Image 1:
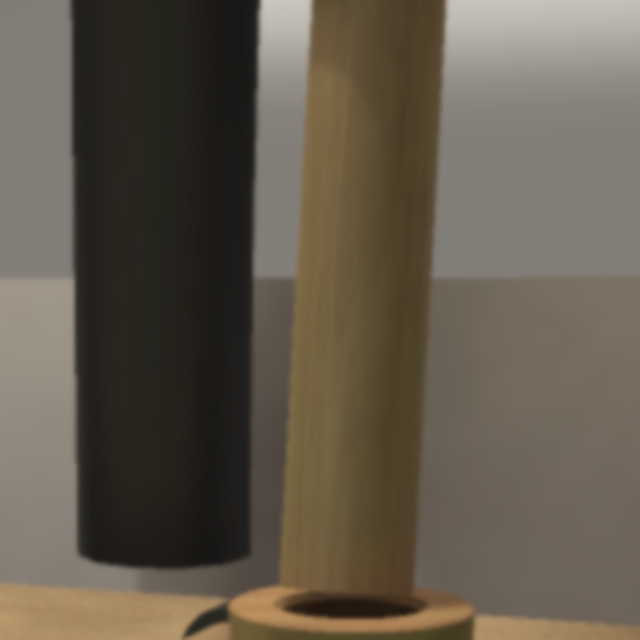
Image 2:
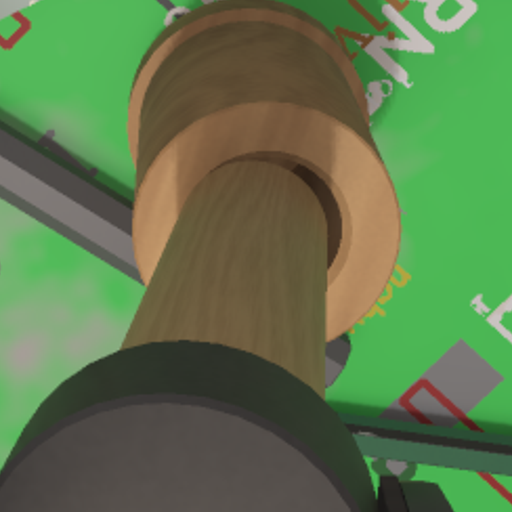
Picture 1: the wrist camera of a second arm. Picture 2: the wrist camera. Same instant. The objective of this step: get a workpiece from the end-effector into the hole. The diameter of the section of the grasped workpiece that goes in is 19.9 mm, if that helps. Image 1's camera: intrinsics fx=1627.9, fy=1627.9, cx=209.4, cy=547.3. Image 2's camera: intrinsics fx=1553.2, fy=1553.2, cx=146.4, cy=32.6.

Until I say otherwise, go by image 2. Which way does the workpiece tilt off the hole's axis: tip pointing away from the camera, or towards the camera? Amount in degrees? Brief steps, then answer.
Tip at (252, 234)
50 mm back along its center line: (226, 352)
If it were straight, that would be at (277, 405)
The difference has a component of 58.3 px towards the camera
At about 9.2 px/mm, that's 58.3 / 9.2 = 6.3 mm
Its rear end leans asin(6.3 / 50) = 7° that way, so its tip points away from the camera
Answer: away, 7°
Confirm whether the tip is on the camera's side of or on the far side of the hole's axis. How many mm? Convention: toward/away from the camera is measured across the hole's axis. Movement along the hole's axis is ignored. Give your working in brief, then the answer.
Image 2: tip at (252, 234), hole at (266, 232)
Image 1: tip at (346, 590), hole at (350, 604)
Let g be the gap along the axis, d the offset away from image 2's camera, and s the offset to the right in image 2
s ≈ -1.9 mm
In image 2 it looks -0.1 mm out along the axis: 0.35 g + 0.94 d + 0.01 s = -0.1
In image 1 it looks 2.0 mm out along the axis: 0.98 g - 0.12 d - 0.15 s = 2.0
Solving: g = 1.7 mm, d = -0.7 mm
Answer: camera's side, 0.7 mm
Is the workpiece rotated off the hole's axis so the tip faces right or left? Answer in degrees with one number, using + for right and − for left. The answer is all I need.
5
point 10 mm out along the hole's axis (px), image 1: (351, 537)
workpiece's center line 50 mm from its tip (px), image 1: (365, 252)
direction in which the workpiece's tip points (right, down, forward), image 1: [-0.05, 1.00, 0.02]
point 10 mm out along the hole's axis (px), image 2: (271, 259)
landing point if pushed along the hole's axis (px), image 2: (251, 230)
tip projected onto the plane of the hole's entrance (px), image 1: (346, 601)
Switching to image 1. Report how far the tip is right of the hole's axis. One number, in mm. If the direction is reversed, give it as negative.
-0.7
